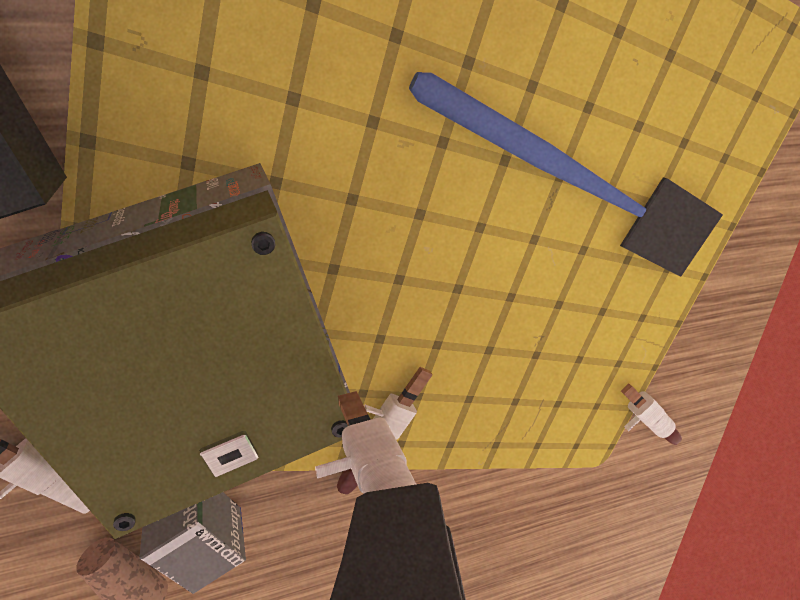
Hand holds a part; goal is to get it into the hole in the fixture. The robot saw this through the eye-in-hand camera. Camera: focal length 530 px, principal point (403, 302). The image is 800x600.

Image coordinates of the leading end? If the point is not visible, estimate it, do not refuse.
(347, 397)

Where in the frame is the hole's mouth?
(229, 457)

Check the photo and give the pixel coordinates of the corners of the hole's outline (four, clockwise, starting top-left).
(216, 457), (238, 448), (242, 456), (221, 465)

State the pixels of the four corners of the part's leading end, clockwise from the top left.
(337, 395), (356, 390), (357, 398), (338, 403)

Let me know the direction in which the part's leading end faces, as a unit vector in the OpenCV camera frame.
[-0.36, -0.44, 0.82]

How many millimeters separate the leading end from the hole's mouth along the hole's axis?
1.2 mm

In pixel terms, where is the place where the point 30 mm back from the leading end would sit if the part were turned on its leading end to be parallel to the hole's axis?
(379, 475)

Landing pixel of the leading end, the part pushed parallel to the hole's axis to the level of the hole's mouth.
(346, 394)

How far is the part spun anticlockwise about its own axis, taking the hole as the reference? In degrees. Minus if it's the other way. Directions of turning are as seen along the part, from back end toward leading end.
-12

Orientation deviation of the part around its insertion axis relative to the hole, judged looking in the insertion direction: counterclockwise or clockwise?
clockwise

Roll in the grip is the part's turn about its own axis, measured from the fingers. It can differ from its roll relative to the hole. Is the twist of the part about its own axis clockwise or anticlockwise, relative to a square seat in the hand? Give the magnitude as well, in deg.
Clockwise, 12°

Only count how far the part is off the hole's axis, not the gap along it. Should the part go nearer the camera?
No

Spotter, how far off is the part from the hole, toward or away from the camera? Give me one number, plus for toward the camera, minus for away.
+9.9 mm

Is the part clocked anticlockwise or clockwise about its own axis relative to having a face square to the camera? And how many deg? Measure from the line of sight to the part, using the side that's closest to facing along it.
Clockwise, 15°

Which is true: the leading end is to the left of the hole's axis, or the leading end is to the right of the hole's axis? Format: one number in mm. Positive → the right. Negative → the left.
33.5

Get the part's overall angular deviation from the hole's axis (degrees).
1°
